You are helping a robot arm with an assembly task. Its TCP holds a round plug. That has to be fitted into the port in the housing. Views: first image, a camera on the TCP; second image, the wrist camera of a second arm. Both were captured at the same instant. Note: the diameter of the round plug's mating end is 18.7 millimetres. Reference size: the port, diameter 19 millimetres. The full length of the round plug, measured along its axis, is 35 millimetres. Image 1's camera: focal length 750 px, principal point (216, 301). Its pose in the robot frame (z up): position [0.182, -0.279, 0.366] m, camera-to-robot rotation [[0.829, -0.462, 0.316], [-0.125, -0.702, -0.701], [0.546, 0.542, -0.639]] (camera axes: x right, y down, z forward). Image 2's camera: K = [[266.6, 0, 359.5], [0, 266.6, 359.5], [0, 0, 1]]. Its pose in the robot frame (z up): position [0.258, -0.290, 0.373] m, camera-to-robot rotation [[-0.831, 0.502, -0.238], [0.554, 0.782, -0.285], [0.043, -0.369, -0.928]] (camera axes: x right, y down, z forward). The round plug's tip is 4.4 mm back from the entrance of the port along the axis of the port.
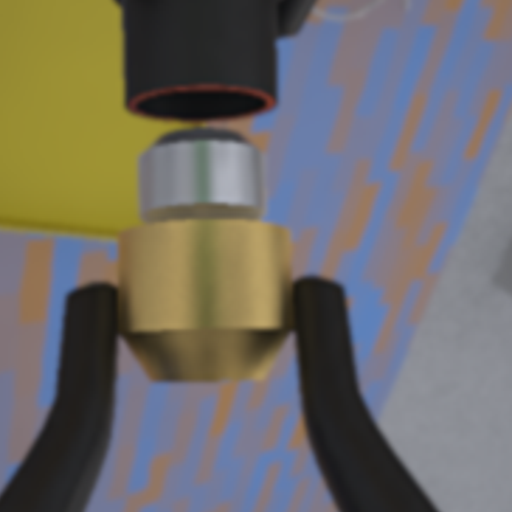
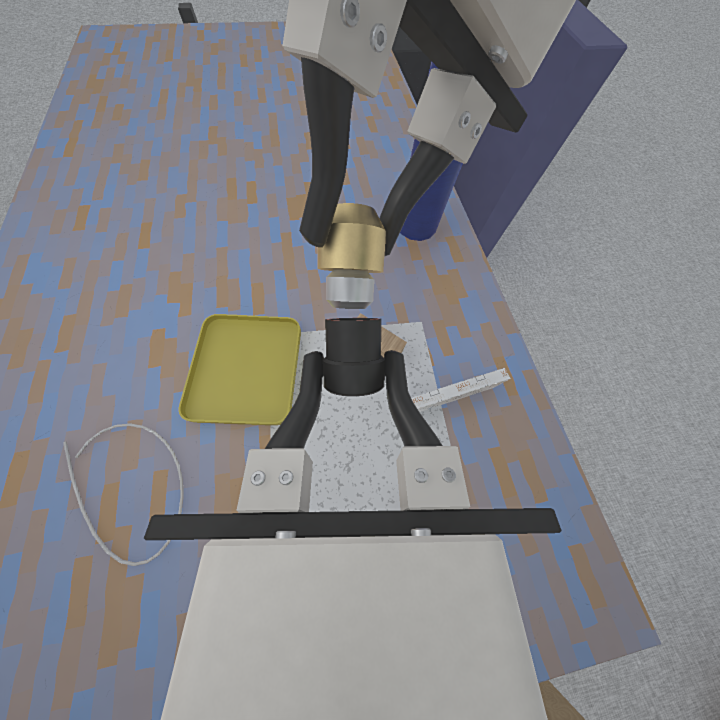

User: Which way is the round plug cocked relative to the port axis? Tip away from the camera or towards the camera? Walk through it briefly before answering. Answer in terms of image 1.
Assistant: If it were straight, the round plug would be seen about 79° from end-on
It's seen about 74° from end-on
Its back end leans 79 - 74 = 5° towards the camera, so its tip points away from the camera
Answer: Away

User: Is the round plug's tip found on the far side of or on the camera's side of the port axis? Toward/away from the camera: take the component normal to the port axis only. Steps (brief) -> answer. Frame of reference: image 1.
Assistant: Image 1: tip at (201, 140), port at (201, 106)
Image 2: tip at (349, 307), port at (353, 319)
Let g be the gap along the axis, d the offset away from image 1's camera, and s the offset to the right in image 1
s ≈ -0.2 mm
In image 1 it looks 4.9 mm out along the axis: 0.97 g + 0.24 d = 4.9
In image 2 it looks -1.5 mm across the axis (right is positive): -0.65 d - 0.76 s = -1.5
Solving: g = 4.4 mm, d = 2.5 mm
Answer: Far side

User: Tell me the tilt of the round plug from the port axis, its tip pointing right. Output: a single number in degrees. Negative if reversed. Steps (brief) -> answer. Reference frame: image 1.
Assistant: Tip at (201, 140)
30 mm back along its center line: (206, 345)
If it were straight, that would be at (206, 344)
The difference has a component of 0.1 px left
At about 6.87 px/mm, that's 0.1 / 6.87 = 0.0 mm
Its back end leans asin(0.0 / 30) = 0° that way
Answer: 0
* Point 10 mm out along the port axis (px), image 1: (203, 175)
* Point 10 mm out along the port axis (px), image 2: (352, 292)
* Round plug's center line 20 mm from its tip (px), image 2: (351, 254)
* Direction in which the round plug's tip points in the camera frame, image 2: [-0.05, 0.96, 0.26]
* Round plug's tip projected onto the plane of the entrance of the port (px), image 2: (349, 318)
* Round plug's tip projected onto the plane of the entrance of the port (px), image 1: (200, 110)

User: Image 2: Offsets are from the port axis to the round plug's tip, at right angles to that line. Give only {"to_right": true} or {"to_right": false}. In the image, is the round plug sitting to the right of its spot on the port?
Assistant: {"to_right": false}

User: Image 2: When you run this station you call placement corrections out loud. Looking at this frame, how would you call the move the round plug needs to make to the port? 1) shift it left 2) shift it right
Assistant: 2
